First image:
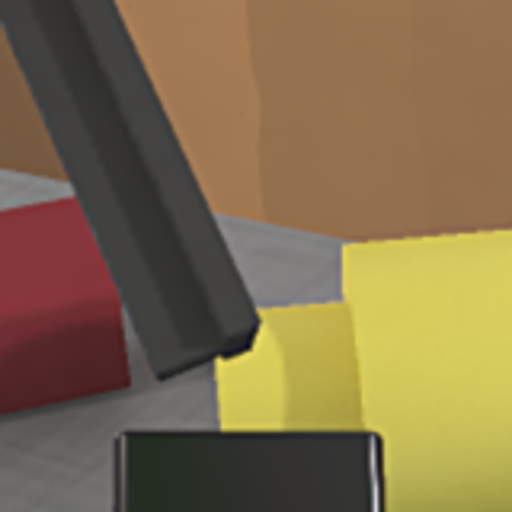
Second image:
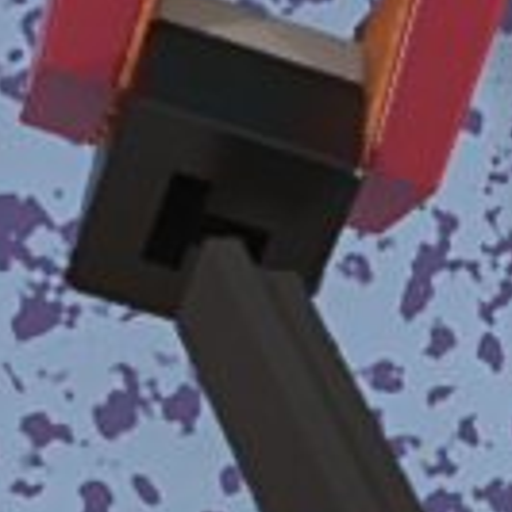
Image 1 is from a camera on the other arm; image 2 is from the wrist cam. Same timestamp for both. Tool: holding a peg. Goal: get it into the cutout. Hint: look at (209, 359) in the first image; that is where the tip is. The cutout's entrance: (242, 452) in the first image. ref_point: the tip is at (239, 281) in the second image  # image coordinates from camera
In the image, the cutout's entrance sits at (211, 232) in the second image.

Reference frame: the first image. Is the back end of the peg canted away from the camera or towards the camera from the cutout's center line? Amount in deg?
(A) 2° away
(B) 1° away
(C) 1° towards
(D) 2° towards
D
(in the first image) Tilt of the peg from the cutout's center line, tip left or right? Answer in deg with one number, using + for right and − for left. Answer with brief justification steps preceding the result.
Tip at (209, 359)
30 mm back along its center line: (79, 69)
If it were straight, that would be at (205, 46)
The difference has a component of 125.7 px left
At about 10.62 px/mm, that's 125.7 / 10.62 = 11.8 mm
Its back end leans asin(11.8 / 30) = 23° that way, so its tip points right
Answer: 23
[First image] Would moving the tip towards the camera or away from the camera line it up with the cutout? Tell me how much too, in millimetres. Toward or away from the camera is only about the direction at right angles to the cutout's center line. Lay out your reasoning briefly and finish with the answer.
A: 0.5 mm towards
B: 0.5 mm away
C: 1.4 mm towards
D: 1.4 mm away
The first image: tip at (209, 359), cutout at (242, 452)
The second image: tip at (239, 281), cutout at (211, 232)
Let g be the gap along the axis, d the offset away from the first image's camera, and s the offset to the right in the first image
s ≈ -2.8 mm
In the first image it looks 8.2 mm out along the axis: 0.99 g - 0.16 d = 8.2
In the second image it looks 3.9 mm out along the axis: 0.56 g + 0.81 d - 0.2 s = 3.9
Solving: g = 8.0 mm, d = -1.4 mm
Answer: D
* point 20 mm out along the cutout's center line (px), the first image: (238, 234)
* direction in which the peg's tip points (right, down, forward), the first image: [0.40, 0.87, -0.28]
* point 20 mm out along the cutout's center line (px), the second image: (192, 364)
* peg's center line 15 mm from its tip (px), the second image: (296, 395)
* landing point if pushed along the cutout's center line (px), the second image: (245, 231)
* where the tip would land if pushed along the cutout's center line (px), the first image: (210, 450)
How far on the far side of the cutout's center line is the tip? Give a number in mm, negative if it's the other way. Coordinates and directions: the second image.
-0.6
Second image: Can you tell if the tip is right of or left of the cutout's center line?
right
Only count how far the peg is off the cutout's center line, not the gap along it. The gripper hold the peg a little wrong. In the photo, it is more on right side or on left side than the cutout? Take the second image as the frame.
Right side
